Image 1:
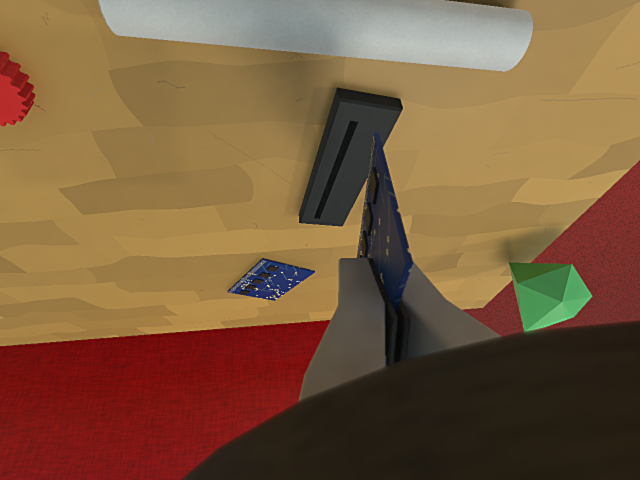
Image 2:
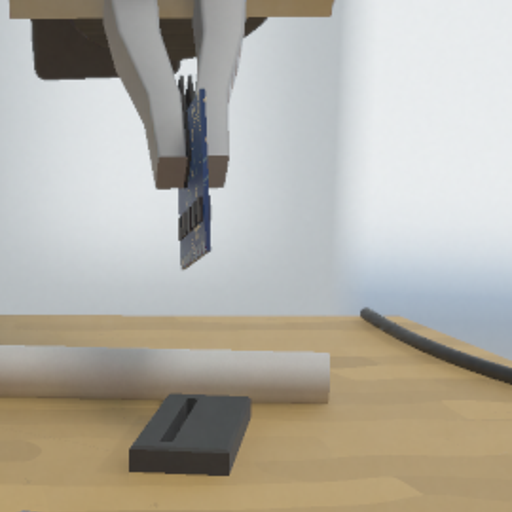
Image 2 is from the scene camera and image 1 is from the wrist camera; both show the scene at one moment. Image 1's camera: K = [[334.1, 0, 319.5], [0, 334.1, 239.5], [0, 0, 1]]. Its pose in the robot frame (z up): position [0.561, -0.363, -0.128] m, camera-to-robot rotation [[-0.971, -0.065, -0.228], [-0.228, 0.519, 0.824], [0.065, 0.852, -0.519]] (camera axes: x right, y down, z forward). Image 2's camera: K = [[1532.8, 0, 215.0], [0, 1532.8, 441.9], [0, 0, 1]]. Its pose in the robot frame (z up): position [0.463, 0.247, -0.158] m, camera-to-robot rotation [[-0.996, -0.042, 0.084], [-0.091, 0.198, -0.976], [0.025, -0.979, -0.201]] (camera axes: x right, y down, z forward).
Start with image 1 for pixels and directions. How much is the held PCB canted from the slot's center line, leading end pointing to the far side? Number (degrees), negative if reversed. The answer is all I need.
10.1

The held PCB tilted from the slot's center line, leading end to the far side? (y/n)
Yes

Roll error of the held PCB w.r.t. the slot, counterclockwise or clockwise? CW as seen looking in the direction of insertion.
Counterclockwise

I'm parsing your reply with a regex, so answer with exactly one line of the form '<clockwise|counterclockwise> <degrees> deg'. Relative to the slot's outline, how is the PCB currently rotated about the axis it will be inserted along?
counterclockwise 12.7 deg

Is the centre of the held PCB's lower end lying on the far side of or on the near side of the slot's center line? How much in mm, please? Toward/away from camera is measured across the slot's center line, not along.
Near side, 29 mm
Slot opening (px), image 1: (332, 178)
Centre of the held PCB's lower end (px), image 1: (364, 217)
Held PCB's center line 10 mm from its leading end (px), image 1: (367, 236)
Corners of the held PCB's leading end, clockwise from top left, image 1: (372, 136), (378, 136), (358, 270), (354, 270)
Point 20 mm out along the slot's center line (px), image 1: (335, 208)
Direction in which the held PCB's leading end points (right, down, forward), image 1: [-0.03, -0.75, 0.66]
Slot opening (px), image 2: (180, 418)
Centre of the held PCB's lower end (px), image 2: (194, 261)
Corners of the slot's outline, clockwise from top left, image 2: (187, 398), (198, 398), (172, 442), (159, 441)
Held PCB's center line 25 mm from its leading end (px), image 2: (192, 186)
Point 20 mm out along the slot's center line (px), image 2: (181, 356)
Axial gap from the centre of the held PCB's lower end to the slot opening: 48 mm
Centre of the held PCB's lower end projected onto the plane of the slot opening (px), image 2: (191, 402)
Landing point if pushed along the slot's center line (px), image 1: (350, 133)

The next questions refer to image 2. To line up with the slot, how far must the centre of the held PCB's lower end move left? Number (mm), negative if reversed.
4

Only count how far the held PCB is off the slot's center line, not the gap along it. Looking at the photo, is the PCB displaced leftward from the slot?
No
